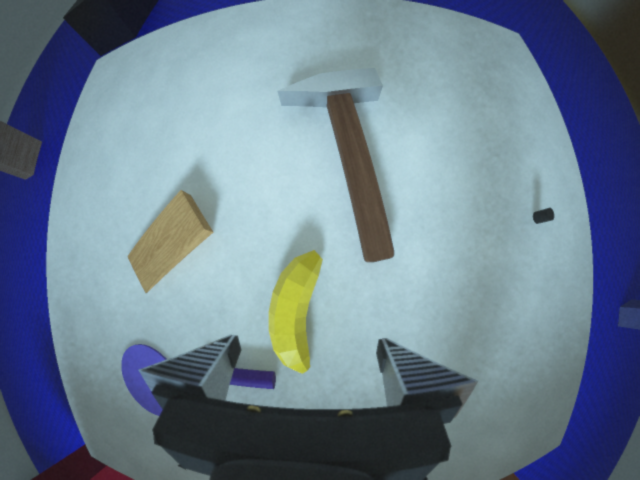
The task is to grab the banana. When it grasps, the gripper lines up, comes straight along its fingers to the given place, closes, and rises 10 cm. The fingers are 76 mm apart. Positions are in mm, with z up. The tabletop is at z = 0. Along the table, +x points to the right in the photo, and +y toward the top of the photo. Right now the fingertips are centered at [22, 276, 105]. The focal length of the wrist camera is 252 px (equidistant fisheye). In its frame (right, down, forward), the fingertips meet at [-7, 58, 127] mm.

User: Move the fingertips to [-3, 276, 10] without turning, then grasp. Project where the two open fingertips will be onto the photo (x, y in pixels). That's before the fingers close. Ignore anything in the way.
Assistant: [246, 312] and [327, 314]

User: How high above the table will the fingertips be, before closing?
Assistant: 10 mm

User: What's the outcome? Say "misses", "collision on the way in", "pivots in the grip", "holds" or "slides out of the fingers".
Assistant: holds

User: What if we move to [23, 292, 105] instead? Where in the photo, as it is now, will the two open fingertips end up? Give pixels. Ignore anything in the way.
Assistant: [239, 315] and [378, 318]

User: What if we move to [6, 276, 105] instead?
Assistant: [214, 339] and [347, 347]

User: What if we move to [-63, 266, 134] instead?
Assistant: [102, 348] and [206, 377]

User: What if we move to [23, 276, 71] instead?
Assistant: [256, 328] and [368, 330]
